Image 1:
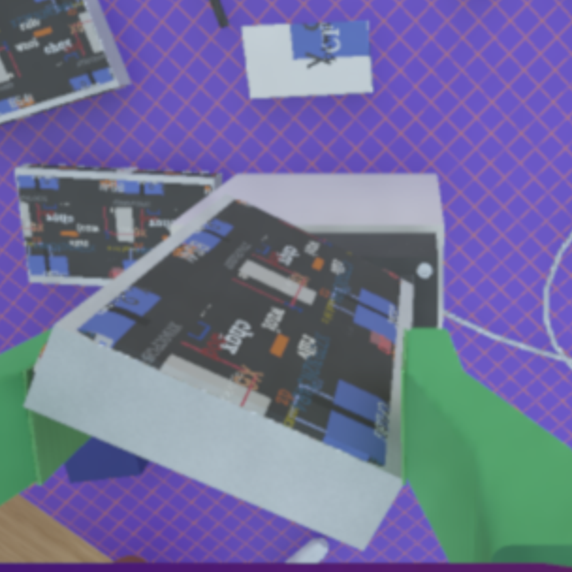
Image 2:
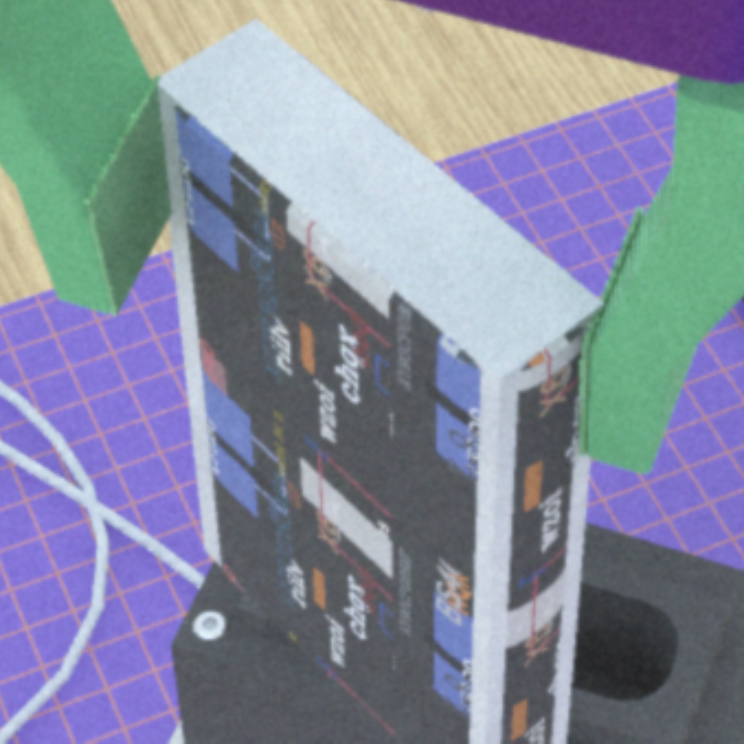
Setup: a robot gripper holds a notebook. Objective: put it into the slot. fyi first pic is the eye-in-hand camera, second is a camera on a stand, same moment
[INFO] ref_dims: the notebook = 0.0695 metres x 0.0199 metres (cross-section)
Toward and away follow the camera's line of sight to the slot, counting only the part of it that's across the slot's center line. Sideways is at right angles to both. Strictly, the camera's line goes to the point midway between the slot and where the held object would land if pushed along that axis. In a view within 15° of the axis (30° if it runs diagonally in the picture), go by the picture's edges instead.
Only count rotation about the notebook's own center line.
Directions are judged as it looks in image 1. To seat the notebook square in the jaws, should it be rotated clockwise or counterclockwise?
Counterclockwise
